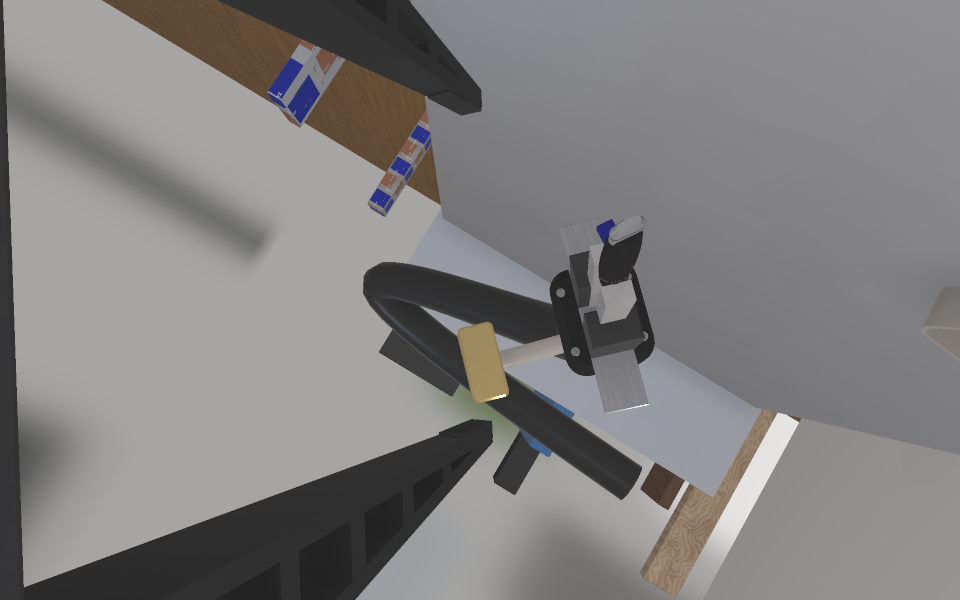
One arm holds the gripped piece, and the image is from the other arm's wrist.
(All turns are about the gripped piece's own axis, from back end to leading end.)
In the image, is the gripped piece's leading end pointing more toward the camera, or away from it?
toward

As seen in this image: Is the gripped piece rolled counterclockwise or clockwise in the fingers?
counterclockwise

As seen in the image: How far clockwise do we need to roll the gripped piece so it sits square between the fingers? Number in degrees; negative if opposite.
12
